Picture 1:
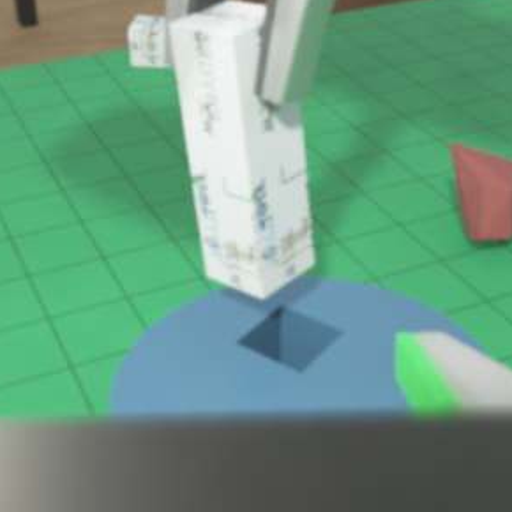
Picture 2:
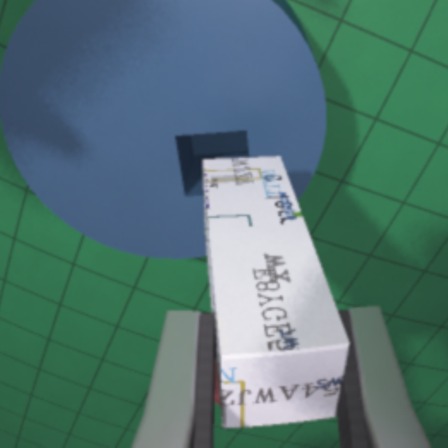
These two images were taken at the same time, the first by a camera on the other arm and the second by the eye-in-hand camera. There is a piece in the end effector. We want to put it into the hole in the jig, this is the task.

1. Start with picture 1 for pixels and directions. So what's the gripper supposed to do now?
Swing the piece's back end 6 degrees right and 4 degrees to the near side, pivoting on its leading end. Roll it 6 degrees counterclockwise, as seen from its back end. Move the piece 7.2 mm right and 3.1 mm to the near side. Then guide it straight in.
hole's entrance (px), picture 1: [290, 337]
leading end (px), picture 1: [260, 271]
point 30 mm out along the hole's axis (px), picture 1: [292, 232]
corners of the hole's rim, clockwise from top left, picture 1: [235, 342], [280, 304], [344, 331], [301, 373]
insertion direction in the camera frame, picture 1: [0.00, 0.85, 0.53]
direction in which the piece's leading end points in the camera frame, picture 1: [0.10, 0.88, 0.47]
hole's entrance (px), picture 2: [214, 164]
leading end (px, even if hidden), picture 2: [241, 190]
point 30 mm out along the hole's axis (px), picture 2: [206, 229]
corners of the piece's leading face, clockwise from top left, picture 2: [204, 160], [278, 157], [275, 218], [206, 221]
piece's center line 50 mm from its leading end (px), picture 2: [272, 340]
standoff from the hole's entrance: 17.1 mm
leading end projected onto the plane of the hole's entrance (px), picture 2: [242, 157]
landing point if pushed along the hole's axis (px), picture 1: [261, 329]
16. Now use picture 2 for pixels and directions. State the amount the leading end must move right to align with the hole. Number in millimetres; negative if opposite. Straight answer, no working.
-7.2
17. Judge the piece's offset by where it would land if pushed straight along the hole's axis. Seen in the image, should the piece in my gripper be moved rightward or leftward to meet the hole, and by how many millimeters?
Leftward, 7.2 mm
